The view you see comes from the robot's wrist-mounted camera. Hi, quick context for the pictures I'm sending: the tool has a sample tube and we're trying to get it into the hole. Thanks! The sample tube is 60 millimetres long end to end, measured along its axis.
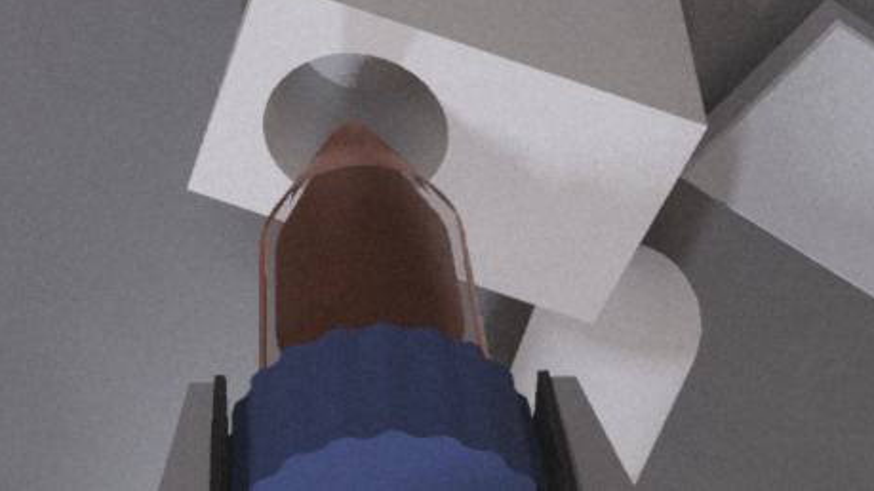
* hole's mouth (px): [354, 132]
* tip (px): [352, 141]
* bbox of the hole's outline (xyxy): [263, 53, 448, 206]
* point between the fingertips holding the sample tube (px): [380, 422]
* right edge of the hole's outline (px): [447, 147]
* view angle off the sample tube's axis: 35°
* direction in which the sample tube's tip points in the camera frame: [0.00, -0.48, 0.88]
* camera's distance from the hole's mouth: 17.5 cm
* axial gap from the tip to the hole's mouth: 3 mm
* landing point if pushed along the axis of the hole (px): [354, 126]
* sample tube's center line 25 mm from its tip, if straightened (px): [330, 277]
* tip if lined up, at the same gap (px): [352, 147]

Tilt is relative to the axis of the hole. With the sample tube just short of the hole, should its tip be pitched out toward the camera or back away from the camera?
Out toward the camera

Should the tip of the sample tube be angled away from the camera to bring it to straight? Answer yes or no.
no

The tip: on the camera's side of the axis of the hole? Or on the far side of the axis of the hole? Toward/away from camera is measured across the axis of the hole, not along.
camera's side
